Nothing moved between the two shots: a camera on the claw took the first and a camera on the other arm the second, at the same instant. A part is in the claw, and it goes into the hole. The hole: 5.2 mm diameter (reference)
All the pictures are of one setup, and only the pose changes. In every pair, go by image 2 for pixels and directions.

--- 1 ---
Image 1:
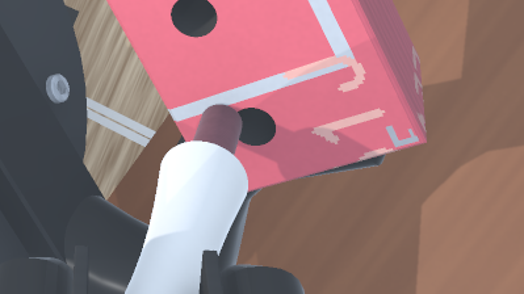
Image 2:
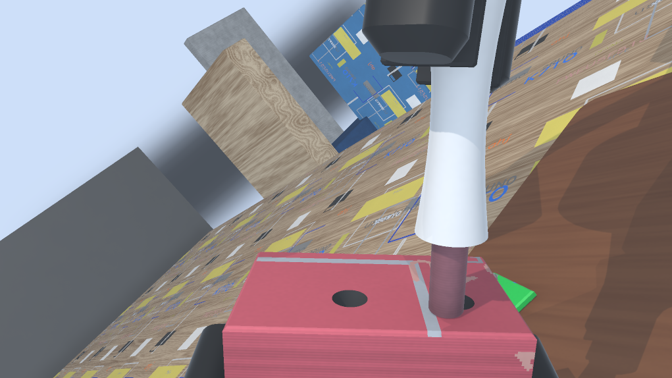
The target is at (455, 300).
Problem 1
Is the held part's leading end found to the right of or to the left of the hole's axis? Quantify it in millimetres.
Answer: 1 mm left
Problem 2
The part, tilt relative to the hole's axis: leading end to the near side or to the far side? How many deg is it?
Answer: 2° to the far side
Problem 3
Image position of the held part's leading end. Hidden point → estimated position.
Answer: (445, 309)

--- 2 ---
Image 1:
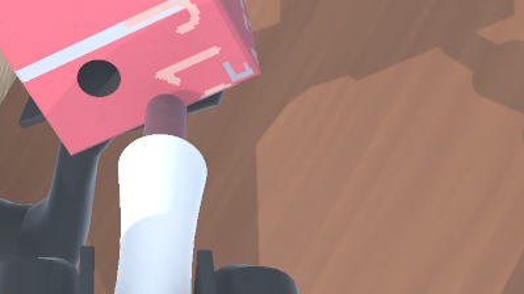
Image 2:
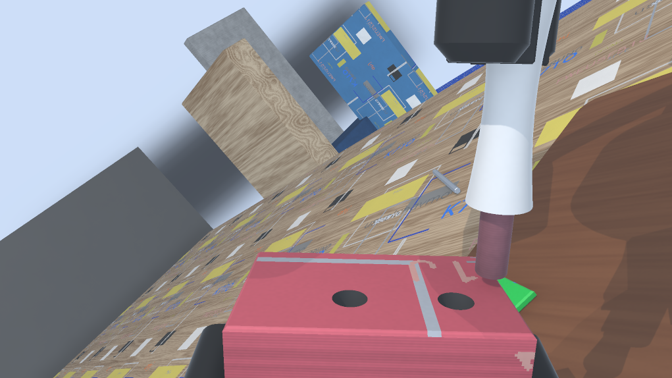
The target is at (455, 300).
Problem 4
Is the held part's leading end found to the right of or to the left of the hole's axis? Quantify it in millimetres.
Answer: 5 mm right
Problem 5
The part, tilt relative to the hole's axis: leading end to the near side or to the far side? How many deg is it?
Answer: 4° to the far side
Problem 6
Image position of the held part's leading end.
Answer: (490, 272)

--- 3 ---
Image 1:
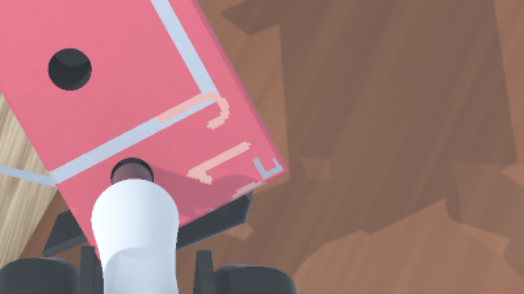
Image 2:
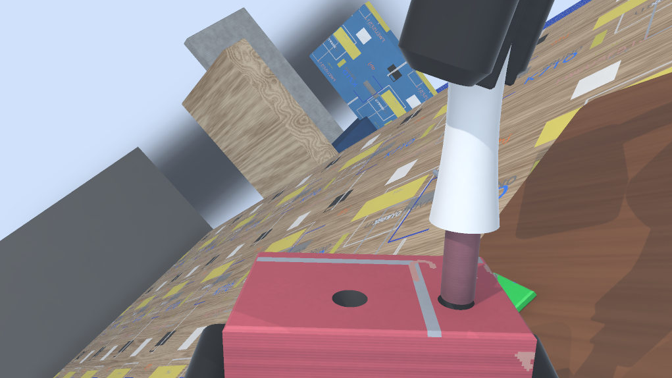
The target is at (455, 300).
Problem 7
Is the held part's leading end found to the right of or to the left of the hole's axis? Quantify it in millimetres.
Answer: 0 mm
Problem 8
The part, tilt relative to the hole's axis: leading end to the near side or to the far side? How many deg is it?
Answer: 0°
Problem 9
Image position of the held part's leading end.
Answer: (457, 296)

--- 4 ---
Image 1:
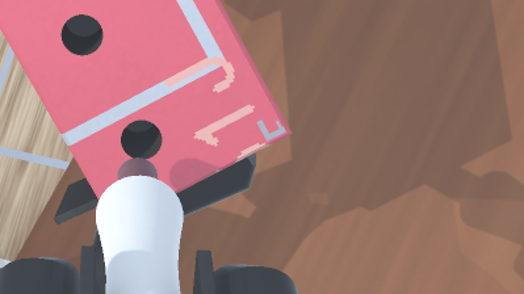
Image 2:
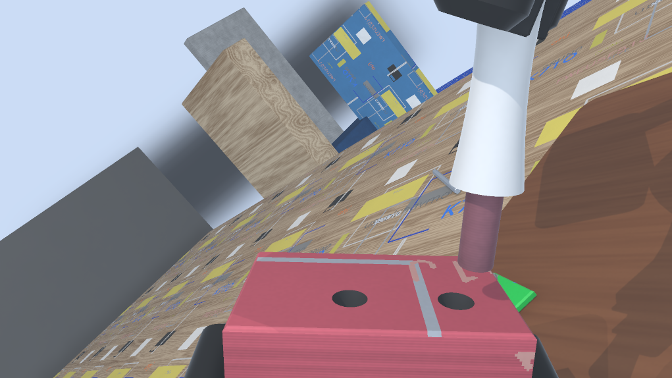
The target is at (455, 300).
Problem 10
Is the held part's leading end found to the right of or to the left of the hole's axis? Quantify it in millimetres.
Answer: 2 mm right
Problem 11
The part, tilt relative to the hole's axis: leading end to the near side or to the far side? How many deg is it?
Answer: 1° to the far side
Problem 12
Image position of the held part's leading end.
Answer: (475, 264)

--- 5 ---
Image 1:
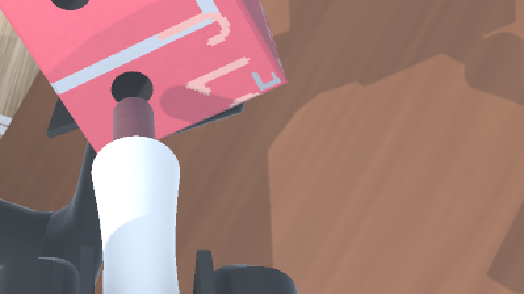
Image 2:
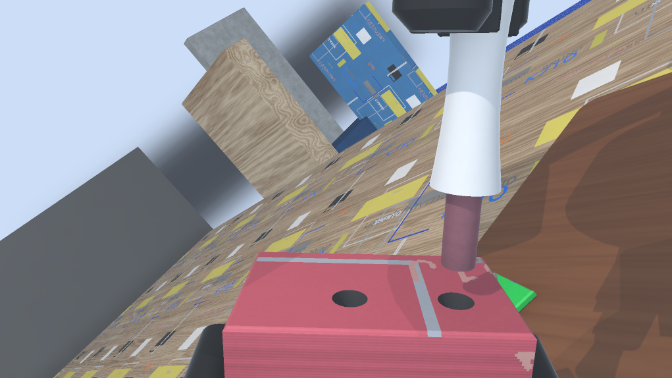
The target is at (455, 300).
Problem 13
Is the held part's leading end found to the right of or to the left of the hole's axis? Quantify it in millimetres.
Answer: 0 mm
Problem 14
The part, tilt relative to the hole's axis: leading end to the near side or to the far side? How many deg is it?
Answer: 0°
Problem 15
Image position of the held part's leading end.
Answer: (457, 264)
